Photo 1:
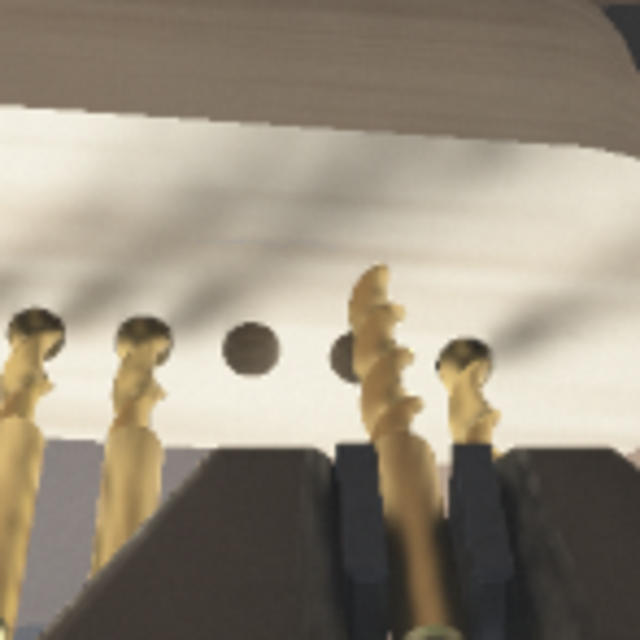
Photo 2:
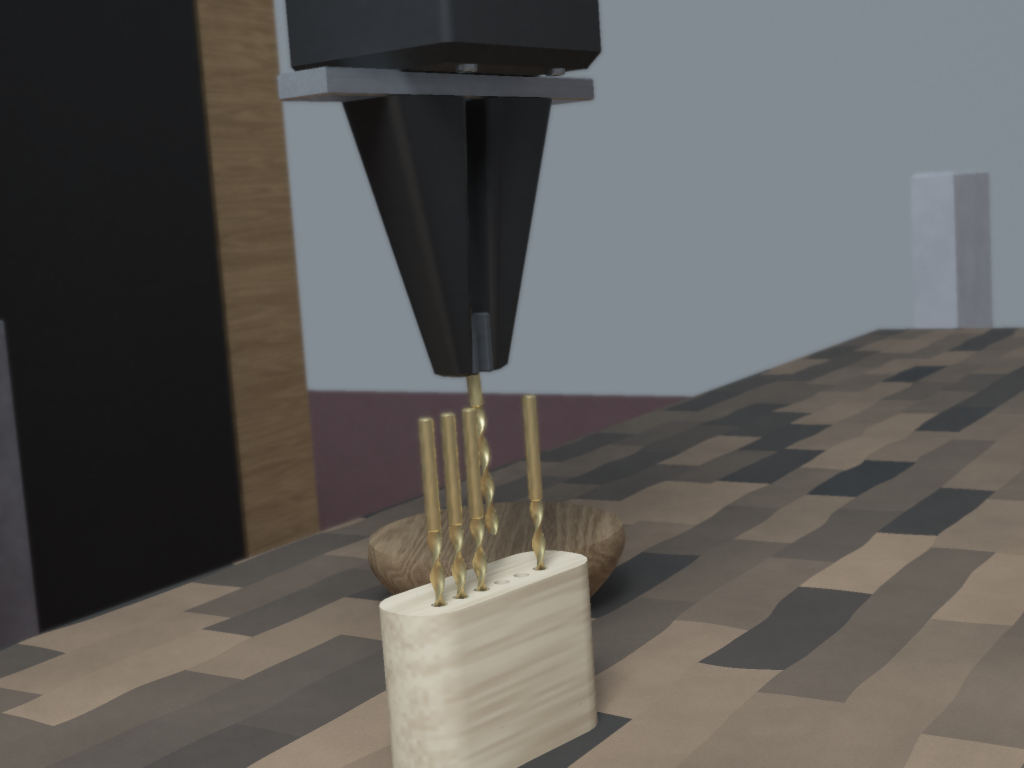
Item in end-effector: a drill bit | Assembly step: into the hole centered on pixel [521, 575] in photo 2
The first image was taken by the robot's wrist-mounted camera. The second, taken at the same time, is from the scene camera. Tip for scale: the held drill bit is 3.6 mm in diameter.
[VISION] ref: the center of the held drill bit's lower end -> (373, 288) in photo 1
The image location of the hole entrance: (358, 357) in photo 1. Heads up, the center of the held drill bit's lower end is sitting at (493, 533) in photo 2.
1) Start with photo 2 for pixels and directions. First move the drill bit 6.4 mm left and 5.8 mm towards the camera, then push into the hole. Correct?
No. That move goes the wrong way. Tilt the drill bit's rear end 3° right and 3° towards the camera, pivoting on its leading end. Shift the drill bit 6.4 mm right and 5.8 mm towards the camera. Then slide it straight in.
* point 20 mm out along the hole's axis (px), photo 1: (369, 478)
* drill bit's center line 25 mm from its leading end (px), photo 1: (393, 414)
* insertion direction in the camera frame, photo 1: [0.00, -0.44, 0.90]
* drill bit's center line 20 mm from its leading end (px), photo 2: (483, 455)
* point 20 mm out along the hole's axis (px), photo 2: (516, 497)
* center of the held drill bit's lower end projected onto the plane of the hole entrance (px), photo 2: (495, 571)
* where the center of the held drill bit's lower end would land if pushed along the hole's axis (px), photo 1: (367, 236)
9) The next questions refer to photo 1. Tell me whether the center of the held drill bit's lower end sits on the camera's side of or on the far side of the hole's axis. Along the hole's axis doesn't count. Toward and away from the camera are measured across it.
camera's side
